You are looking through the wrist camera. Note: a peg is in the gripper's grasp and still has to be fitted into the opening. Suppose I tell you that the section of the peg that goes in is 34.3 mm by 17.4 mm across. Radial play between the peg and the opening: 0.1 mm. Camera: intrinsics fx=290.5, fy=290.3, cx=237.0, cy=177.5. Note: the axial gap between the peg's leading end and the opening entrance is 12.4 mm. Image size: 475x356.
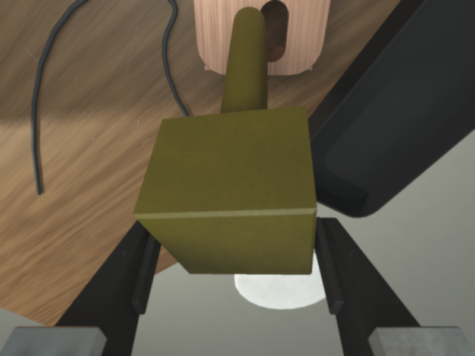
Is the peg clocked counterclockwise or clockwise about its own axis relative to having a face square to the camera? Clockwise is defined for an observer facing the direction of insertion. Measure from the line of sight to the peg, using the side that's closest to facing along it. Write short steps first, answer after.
Across its tip, its midline runs from [236, 40] to [266, 36]
Square to the camera, that would run from [236, 37] to [266, 39]
So it's rolled about 12° counterclockwise
So: Counterclockwise
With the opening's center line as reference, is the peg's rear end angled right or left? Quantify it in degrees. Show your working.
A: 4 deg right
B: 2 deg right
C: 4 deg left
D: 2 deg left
Tip at [251, 38]
50 mm back along its center line: [247, 94]
If it were straight, that would be at [255, 64]
The difference has a component of 7.1 px left
At about 2.2 px/mm, that's 7.1 / 2.2 = 3.2 mm
Its rear end leans asin(3.2 / 50) = 4° that way, so its tip points right
So: C
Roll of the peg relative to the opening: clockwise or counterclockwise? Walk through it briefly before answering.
Across its tip, its midline runs from [236, 40] to [266, 36]
Matched to the opening, that would run from [236, 37] to [266, 38]
So it's rolled about 10° counterclockwise
So: Counterclockwise
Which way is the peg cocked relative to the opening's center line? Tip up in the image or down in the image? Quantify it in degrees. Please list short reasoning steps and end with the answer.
Tip at [251, 38]
50 mm back along its center line: [247, 94]
If it were straight, that would be at [255, 64]
The difference has a component of 31.9 px down in the image
At about 2.2 px/mm, that's 31.9 / 2.2 = 14.5 mm
Its rear end leans asin(14.5 / 50) = 17° that way, so its tip points up in the image
So: Up, 17 deg
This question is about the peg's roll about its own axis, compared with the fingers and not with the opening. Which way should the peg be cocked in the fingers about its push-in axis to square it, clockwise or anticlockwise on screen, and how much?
clockwise, 10°
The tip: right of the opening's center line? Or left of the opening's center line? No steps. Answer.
Left
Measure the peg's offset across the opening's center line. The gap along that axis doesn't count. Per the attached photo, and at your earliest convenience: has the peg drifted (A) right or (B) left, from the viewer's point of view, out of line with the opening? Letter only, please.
B
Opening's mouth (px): [272, 33]
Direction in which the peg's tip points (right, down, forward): [0.06, -0.81, 0.58]
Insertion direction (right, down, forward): [0.00, -0.61, 0.79]
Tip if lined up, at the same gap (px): [274, 37]
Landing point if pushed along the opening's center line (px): [250, 33]
